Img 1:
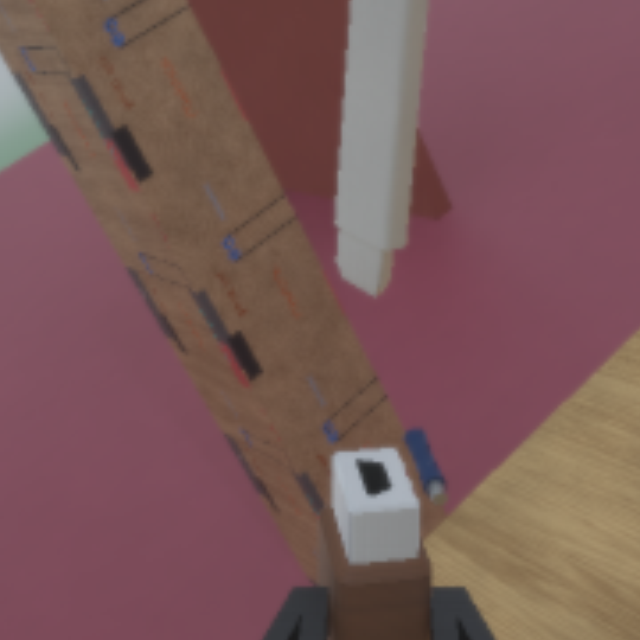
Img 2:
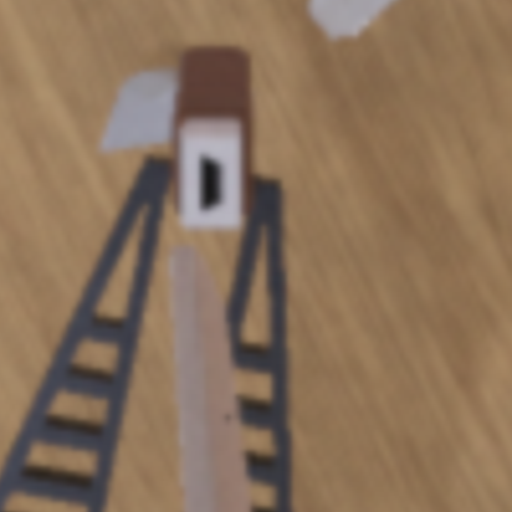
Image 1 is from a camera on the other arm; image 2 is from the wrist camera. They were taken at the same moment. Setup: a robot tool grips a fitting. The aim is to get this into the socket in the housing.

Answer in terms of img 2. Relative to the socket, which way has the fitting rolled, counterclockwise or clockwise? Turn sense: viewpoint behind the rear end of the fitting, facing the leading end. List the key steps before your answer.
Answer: Across its leading end, its midline runs from (187, 267) to (202, 260)
Matched to the socket, that would run from (186, 263) to (203, 263)
So it's rolled about 26° counterclockwise
=> Counterclockwise
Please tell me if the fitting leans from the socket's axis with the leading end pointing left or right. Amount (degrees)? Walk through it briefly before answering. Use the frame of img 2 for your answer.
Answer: Leading end at (195, 263)
50 mm back along its center line: (217, 495)
If it were straight, that would be at (181, 490)
The difference has a component of 36.0 px right
At about 11.77 px/mm, that's 36.0 / 11.77 = 3.1 mm
Its rear end leans asin(3.1 / 50) = 4° that way, so its leading end points left
=> Left, 4°
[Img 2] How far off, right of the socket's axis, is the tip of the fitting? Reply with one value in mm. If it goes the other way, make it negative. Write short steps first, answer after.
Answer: Leading end at (195, 263), socket at (211, 183)
Gap along the axis ≈ 22.8 mm
Pushed straight in, it lands at (199, 194)
Its miss has a component of 12.1 px left
Scale that way ≈ 7.96 px/mm
Offset = 12.1 / 7.96 = 1.5 mm
=> -1.5
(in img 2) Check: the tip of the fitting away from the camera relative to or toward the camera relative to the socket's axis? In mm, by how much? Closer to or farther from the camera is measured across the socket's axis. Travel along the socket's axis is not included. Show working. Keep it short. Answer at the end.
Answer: Img 2: leading end at (195, 263), socket at (211, 183)
Img 1: leading end at (365, 285), socket at (374, 476)
Let g be the gap along the axis, d the offset away from img 2's camera, and s the offset to the right in img 2
s ≈ -1.5 mm
In img 2 it looks 9.1 mm out along the axis: 0.34 g + 0.94 d + 0.01 s = 9.1
In img 1 it looks 18.7 mm out along the axis: 0.86 g - 0.51 d + 0.08 s = 18.7
Solving: g = 22.8 mm, d = 1.5 mm
=> Away, 1.5 mm
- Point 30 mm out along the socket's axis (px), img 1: (379, 212)
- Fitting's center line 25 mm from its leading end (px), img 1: (385, 39)
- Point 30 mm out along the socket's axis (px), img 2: (208, 277)
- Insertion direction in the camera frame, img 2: [0.00, -0.28, 0.96]
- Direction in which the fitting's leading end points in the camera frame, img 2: [-0.06, -0.29, 0.95]
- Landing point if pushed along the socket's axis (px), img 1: (362, 484)
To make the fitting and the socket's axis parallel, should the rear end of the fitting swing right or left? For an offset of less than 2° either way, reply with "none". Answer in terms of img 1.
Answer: Left
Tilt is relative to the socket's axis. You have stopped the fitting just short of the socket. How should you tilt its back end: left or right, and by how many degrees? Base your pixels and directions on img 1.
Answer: Left, 4°
